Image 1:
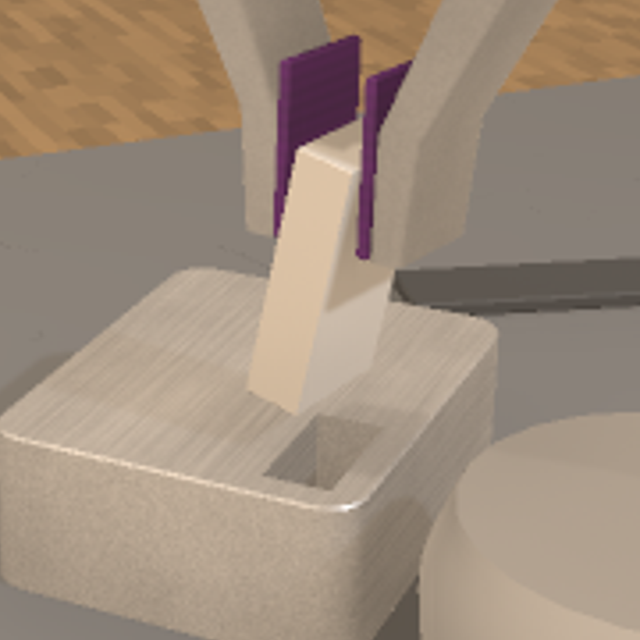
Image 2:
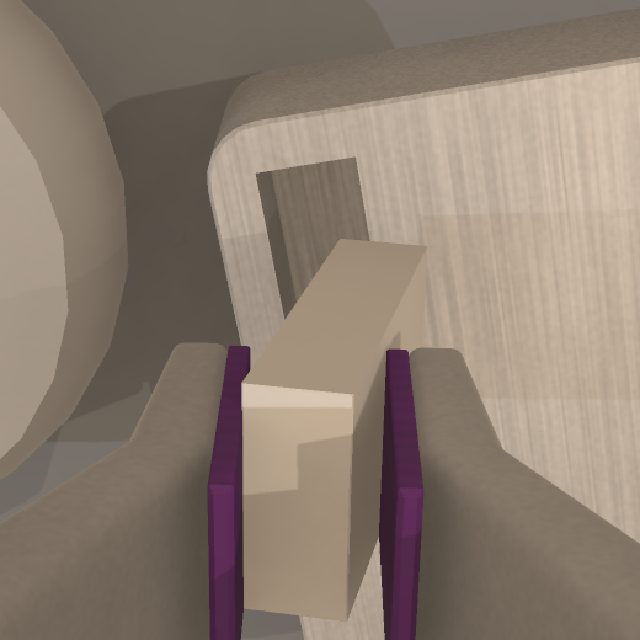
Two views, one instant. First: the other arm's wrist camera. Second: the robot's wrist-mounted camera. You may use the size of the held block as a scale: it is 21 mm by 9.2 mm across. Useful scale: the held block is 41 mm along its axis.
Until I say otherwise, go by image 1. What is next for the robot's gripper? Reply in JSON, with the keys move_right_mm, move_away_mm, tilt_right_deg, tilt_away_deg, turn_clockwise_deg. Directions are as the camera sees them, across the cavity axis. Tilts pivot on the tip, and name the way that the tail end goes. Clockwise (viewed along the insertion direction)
{"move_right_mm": 2.6, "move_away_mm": -7.5, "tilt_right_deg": -9, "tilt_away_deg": 6, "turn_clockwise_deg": -11}
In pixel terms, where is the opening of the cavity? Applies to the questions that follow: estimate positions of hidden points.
[324, 451]
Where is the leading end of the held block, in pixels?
[309, 378]
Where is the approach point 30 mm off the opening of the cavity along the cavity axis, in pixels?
[331, 265]
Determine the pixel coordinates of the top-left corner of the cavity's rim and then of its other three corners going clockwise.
[318, 413], [384, 427], [330, 491], [261, 475]
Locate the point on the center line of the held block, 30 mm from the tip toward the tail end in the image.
[349, 205]
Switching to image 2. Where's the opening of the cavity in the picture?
[323, 265]
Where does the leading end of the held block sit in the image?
[380, 337]
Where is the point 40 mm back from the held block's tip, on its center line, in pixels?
[297, 504]
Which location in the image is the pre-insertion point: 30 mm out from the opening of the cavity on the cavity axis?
[320, 369]
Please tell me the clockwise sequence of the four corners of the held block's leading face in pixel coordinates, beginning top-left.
[340, 238], [427, 245], [418, 431], [335, 422]
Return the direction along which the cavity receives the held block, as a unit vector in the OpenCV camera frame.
[-0.02, -0.44, 0.90]
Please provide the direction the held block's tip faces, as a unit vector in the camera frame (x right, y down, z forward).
[0.18, -0.42, 0.89]
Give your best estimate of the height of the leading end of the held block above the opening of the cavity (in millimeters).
8.3 mm
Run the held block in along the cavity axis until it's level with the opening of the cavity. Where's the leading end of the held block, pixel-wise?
[378, 310]
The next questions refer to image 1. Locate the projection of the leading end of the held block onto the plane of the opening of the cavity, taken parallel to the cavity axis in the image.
[307, 427]
